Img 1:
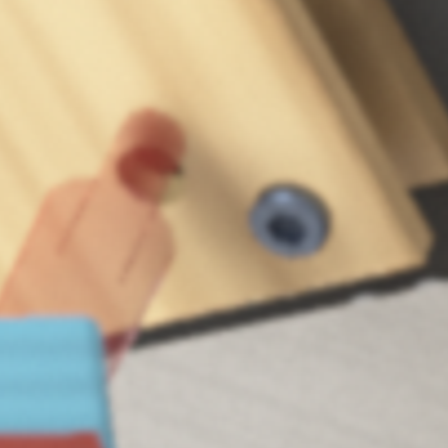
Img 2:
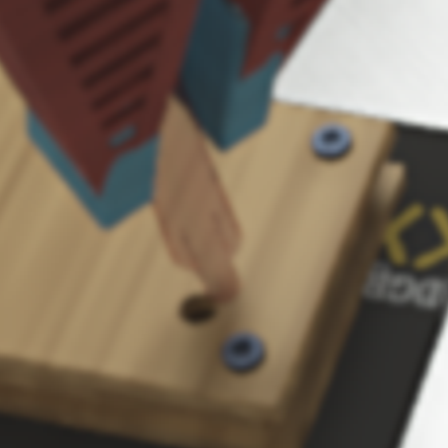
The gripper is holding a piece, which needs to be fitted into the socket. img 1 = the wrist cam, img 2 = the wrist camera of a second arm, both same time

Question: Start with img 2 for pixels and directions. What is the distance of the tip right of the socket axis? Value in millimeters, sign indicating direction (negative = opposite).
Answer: 3.2
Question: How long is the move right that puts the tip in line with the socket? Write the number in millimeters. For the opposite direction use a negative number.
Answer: -3.2
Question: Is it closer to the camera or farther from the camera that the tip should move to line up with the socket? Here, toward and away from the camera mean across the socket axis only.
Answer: Closer
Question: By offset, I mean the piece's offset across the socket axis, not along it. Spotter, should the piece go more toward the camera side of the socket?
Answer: Yes
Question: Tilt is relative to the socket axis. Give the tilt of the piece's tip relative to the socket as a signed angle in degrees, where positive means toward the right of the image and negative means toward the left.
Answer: +2°
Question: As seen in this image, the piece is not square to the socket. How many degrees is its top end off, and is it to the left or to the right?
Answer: 2 degrees, to the left
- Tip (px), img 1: (155, 133)
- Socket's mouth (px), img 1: (150, 176)
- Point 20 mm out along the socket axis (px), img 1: (36, 401)
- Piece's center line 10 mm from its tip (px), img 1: (100, 246)
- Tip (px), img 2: (223, 290)
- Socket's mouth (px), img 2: (198, 308)
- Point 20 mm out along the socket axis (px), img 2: (159, 191)
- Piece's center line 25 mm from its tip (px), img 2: (167, 146)
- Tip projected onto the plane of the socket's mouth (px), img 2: (224, 291)
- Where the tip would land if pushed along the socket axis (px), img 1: (156, 130)
